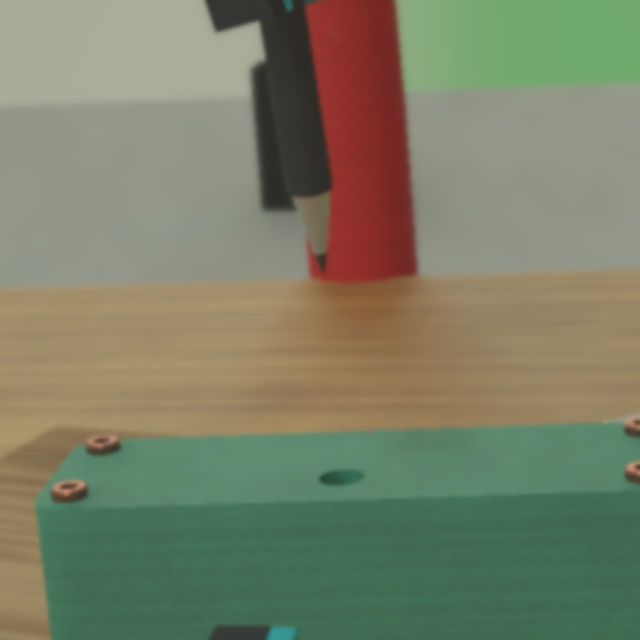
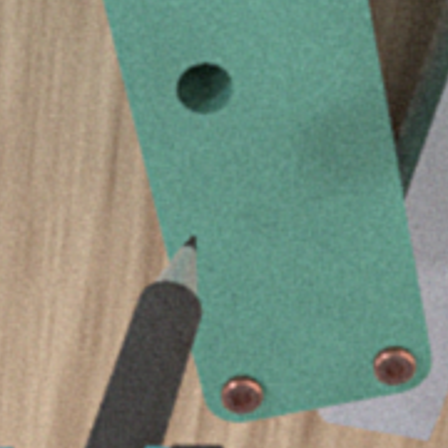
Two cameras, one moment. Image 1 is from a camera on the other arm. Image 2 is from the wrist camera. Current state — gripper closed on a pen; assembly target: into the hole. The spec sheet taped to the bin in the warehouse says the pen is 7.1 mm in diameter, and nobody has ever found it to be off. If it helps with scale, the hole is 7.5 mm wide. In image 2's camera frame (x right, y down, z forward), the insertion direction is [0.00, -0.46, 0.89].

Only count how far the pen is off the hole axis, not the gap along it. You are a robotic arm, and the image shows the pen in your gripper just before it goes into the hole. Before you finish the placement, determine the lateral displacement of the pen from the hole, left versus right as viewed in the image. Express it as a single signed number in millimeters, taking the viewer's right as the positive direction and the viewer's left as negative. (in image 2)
-3.5 mm

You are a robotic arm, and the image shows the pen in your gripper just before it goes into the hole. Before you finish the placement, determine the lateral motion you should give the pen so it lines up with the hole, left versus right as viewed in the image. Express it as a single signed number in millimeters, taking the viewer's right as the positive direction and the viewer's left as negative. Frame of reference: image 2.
+3.5 mm

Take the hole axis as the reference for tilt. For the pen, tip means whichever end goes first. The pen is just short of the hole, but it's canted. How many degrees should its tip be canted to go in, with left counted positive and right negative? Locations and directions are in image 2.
+13.0°

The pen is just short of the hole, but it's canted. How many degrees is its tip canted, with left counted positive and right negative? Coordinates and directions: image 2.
-13.0°

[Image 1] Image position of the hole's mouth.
(341, 477)

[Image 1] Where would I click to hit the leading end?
(323, 271)

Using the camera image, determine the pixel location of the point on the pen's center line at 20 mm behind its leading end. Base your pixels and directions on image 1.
(304, 155)

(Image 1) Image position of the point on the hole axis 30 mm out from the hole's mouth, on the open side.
(327, 299)

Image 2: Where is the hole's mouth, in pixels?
(204, 88)

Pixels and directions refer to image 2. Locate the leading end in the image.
(193, 237)

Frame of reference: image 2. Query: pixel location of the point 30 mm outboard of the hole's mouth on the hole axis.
(220, 205)

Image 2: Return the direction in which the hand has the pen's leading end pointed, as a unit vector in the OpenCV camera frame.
[0.23, -0.47, 0.86]

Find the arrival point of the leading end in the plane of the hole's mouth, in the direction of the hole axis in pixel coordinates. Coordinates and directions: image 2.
(178, 95)

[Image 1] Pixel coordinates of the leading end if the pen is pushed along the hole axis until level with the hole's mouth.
(339, 485)

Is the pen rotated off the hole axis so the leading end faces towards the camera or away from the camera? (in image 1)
away
